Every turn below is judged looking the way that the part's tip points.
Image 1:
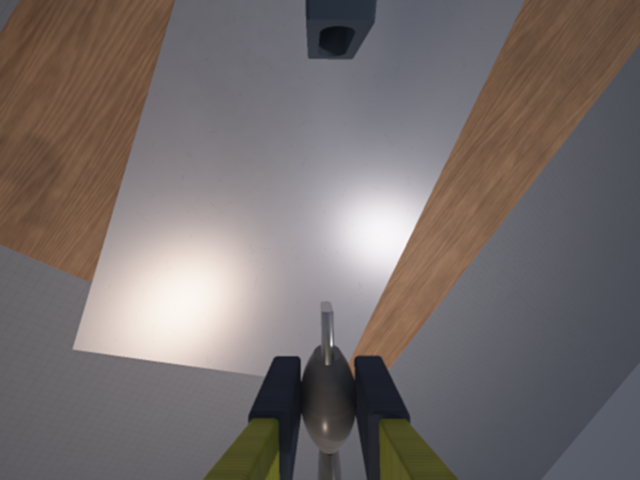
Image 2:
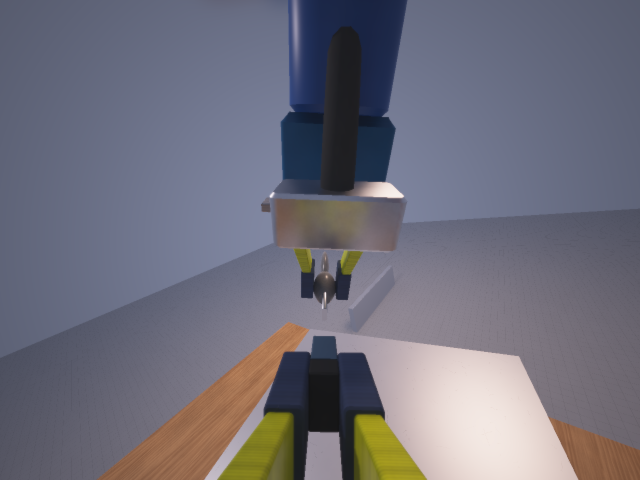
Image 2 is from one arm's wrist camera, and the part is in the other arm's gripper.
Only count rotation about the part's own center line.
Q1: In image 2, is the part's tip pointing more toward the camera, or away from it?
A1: toward
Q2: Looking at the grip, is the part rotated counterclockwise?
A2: no
